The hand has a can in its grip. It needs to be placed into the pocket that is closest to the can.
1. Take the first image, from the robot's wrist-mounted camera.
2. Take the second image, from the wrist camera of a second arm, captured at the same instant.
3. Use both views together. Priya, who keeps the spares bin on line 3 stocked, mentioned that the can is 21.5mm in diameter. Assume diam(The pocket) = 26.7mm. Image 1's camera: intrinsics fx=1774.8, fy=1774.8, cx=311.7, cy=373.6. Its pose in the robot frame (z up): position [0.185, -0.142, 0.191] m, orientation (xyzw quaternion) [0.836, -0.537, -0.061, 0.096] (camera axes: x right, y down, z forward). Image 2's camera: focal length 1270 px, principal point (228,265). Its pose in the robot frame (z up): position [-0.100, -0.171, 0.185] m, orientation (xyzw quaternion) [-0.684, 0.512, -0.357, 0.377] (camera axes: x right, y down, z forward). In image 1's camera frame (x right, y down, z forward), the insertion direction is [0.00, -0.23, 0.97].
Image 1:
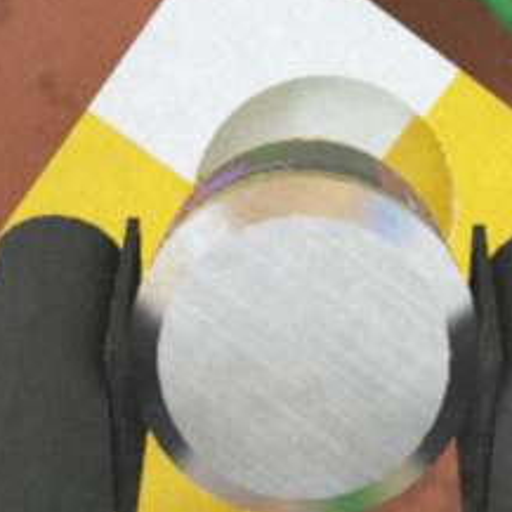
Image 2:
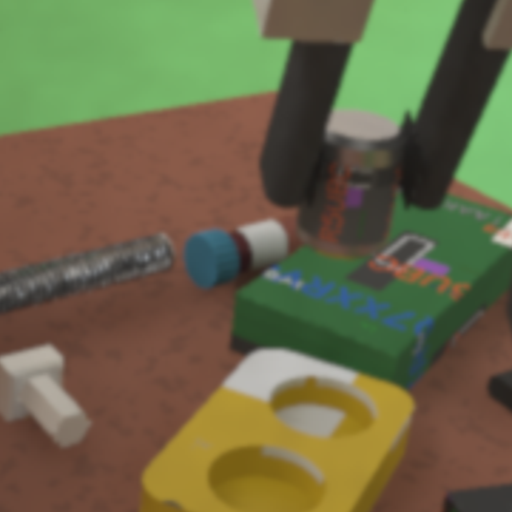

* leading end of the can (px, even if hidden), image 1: (304,276)
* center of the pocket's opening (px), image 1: (324,209)
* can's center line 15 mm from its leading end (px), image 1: (303,314)
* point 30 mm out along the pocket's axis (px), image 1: (327,257)
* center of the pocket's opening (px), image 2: (322,405)
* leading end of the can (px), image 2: (340,242)
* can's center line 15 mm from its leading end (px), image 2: (349,182)
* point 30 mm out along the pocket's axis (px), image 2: (340,299)
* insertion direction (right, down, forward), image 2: [-0.10, 0.88, 0.46]
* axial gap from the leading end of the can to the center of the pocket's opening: 45 mm
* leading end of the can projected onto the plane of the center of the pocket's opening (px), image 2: (314,403)
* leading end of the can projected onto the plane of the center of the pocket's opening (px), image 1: (305,199)
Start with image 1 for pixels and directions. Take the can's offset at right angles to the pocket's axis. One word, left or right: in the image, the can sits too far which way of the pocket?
left
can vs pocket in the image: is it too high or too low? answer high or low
high
